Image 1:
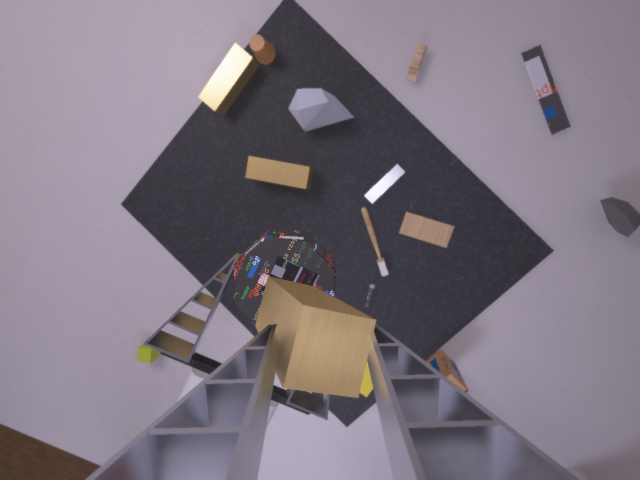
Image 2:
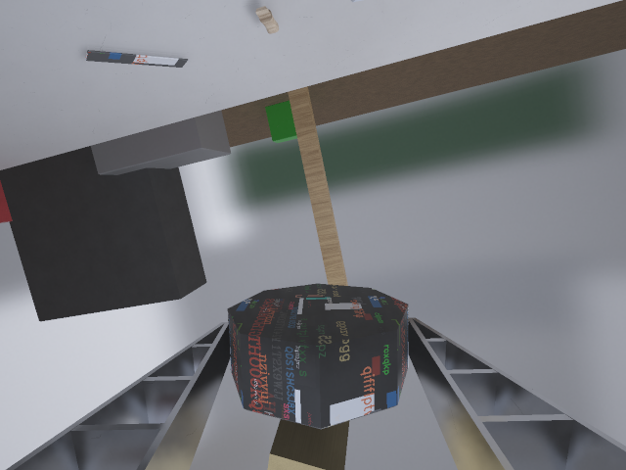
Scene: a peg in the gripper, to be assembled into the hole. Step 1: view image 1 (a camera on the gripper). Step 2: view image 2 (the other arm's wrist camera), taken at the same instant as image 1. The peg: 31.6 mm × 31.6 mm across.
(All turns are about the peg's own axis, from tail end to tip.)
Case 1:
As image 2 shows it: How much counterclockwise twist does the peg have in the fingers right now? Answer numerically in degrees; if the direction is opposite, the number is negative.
+16
